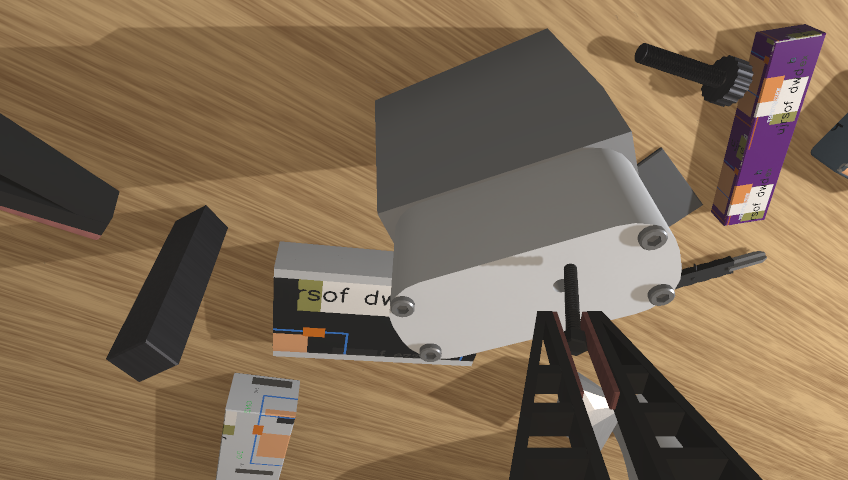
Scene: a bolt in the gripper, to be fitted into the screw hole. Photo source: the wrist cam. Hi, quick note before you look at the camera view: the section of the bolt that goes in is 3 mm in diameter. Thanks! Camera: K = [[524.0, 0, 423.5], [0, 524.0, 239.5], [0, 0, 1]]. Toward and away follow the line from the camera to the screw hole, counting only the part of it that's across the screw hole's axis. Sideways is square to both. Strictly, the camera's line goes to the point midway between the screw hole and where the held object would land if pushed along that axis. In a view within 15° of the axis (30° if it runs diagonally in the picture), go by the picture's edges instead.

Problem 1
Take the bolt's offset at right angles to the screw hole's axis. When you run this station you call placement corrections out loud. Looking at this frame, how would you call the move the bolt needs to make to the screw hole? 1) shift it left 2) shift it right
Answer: 1

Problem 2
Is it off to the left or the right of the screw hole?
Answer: right

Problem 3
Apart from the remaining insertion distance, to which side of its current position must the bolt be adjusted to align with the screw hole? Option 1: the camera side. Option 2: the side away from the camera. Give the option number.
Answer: 2

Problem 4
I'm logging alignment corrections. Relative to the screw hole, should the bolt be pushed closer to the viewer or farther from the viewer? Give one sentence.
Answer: It should be pushed farther from the viewer.

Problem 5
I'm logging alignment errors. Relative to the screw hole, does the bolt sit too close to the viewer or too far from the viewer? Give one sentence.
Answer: It sits too close to the viewer.

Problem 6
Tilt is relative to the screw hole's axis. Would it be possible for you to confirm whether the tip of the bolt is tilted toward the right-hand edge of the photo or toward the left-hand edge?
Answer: It is tilted toward the right-hand edge.

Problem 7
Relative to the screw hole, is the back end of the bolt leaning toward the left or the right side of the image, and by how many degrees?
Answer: Toward the left side, 10 degrees

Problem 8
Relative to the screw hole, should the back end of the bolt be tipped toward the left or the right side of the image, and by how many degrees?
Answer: Toward the right side, 10 degrees
